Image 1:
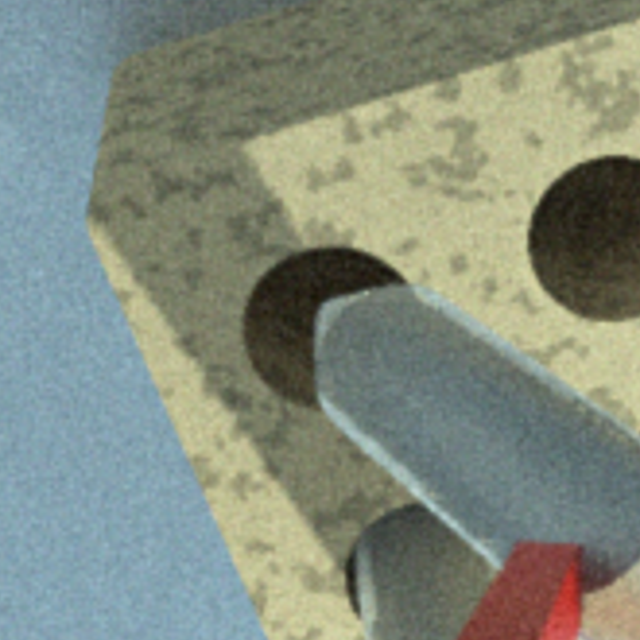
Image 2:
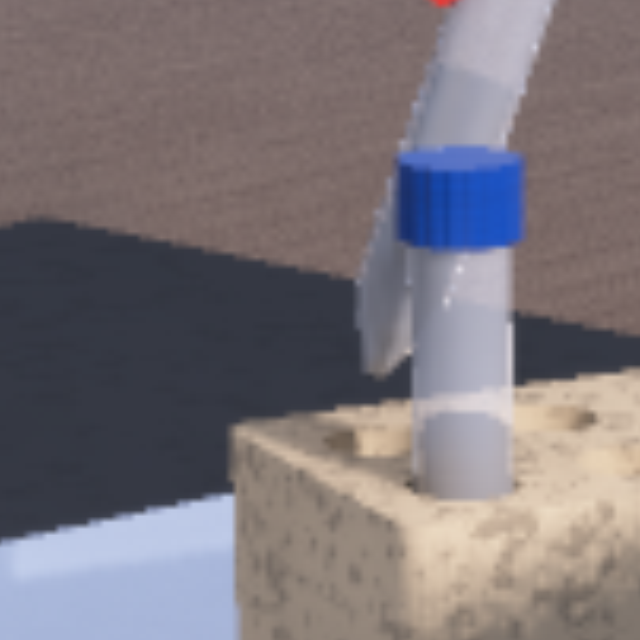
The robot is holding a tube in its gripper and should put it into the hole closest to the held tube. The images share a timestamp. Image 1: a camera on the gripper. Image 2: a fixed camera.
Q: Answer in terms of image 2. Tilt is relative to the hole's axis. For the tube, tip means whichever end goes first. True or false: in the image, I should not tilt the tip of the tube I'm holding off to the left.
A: True

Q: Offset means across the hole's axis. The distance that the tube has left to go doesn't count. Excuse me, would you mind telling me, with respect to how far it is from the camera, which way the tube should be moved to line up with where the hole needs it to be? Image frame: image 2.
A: Nearer the camera

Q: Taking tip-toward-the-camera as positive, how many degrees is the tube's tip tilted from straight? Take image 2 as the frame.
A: 3 degrees

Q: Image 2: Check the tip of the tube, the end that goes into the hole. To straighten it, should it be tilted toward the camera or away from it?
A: Away from it

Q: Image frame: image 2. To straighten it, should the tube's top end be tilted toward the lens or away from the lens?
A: Toward the lens, 3 degrees.

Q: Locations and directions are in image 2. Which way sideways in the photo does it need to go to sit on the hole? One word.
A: right

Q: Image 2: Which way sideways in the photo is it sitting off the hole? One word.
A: left
